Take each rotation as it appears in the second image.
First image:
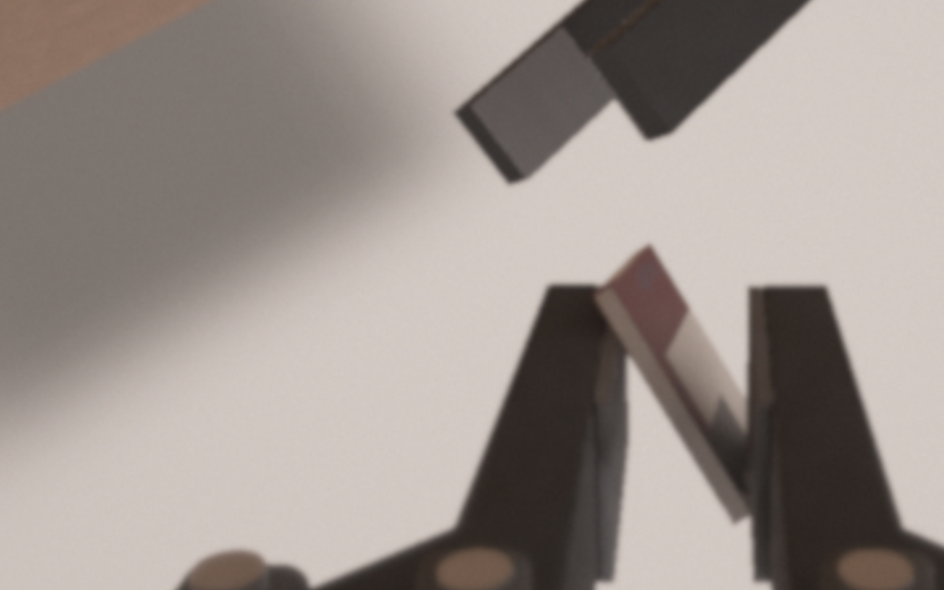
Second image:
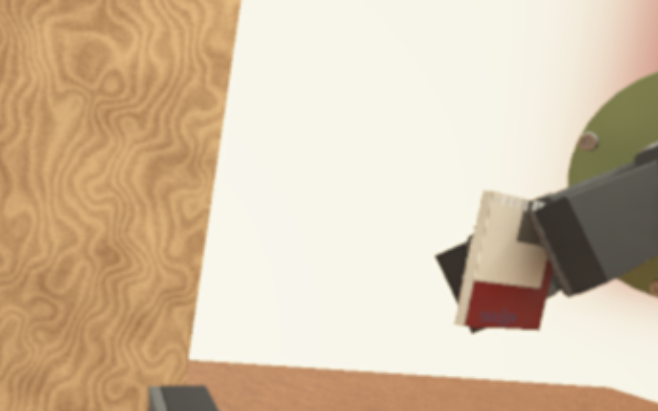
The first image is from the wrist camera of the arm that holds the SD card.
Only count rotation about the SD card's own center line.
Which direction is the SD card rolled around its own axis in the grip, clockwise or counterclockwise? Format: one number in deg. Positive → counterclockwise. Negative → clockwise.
-31
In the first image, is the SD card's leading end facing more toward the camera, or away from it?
Away
